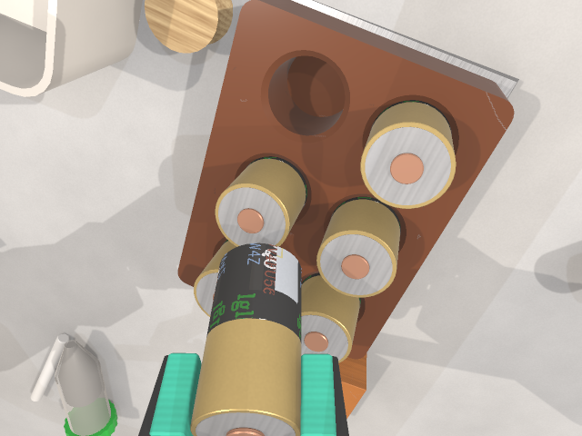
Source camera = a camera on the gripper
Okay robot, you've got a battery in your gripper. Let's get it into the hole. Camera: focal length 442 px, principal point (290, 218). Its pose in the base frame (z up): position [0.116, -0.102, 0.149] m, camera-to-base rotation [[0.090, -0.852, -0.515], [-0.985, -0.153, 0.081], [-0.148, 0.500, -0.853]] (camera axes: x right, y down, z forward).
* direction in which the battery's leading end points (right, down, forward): [0.02, -0.68, 0.73]
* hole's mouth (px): (304, 98)

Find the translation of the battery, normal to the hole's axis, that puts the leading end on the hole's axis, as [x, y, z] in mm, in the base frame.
[46.9, -0.8, -1.2]

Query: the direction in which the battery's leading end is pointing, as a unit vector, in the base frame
[0.21, 0.14, -0.97]

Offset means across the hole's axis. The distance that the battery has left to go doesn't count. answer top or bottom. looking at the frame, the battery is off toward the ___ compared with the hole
bottom

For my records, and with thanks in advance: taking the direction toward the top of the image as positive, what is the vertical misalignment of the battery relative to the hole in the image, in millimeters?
-46.6 mm

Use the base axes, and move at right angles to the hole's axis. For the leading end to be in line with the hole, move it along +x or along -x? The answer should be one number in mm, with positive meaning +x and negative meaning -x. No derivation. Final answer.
46.9

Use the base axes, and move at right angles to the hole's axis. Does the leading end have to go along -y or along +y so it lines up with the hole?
-y

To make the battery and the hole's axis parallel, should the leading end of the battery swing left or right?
right

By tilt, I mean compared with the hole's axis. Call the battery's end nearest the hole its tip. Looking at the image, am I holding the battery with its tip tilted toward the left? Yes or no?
Yes
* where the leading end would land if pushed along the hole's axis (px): (289, 220)
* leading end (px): (260, 270)
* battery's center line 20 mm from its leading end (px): (255, 324)

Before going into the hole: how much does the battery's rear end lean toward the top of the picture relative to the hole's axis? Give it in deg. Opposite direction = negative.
-15

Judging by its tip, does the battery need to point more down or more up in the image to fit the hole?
down
